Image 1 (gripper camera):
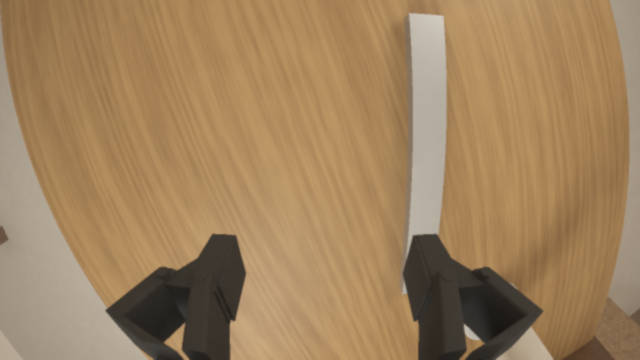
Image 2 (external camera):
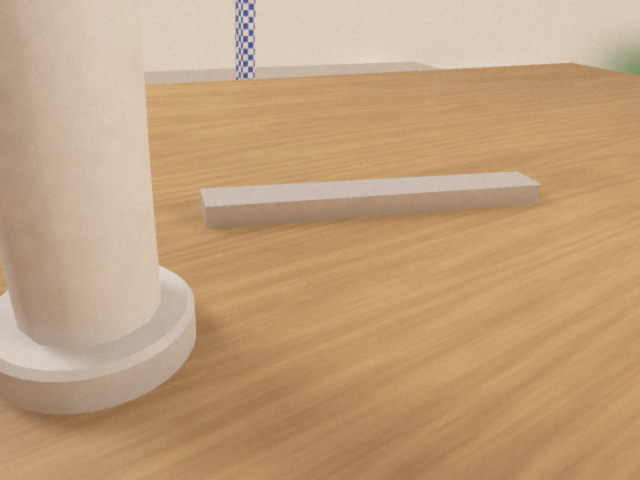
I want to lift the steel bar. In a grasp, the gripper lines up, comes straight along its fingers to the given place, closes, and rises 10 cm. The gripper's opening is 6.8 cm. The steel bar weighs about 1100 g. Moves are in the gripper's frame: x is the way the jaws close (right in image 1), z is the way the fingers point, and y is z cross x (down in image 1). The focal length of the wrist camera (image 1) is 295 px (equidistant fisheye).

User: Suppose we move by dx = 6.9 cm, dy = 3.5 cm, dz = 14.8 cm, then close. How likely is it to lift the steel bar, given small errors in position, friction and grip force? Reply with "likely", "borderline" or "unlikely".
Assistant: unlikely

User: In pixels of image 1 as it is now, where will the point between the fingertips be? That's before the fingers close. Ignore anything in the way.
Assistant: (401, 159)

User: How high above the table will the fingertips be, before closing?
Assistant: 0.8 cm
